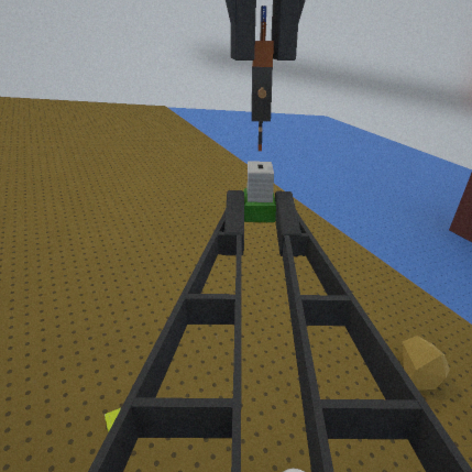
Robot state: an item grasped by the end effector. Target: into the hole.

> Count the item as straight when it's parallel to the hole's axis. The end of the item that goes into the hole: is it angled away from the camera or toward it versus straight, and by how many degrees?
Toward the camera, 6°
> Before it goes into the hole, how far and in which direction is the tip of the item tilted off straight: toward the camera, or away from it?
6° toward the camera
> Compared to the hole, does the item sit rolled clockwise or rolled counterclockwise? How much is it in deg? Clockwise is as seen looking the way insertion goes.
Hard to tell from this view: somewhere between 14° clockwise and 36° counterclockwise. I'd look again from closer, or from another side.
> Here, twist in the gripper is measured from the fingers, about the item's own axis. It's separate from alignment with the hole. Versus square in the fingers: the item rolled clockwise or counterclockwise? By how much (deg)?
Can't tell exactly from this view: probably between 24° clockwise and 26° counterclockwise. I'd look again from closer, or from another side.
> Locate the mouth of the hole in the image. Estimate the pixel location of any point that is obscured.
(260, 166)
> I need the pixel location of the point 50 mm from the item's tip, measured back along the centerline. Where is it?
(263, 27)
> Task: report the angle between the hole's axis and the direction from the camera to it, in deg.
69°
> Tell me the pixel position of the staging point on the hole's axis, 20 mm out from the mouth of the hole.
(262, 122)
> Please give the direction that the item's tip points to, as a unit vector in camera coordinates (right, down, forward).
[-0.01, 0.97, 0.26]
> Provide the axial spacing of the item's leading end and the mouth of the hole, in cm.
0.81 cm
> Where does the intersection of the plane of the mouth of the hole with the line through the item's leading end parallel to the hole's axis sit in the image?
(259, 167)
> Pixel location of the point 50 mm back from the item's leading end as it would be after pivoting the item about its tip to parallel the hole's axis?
(264, 26)
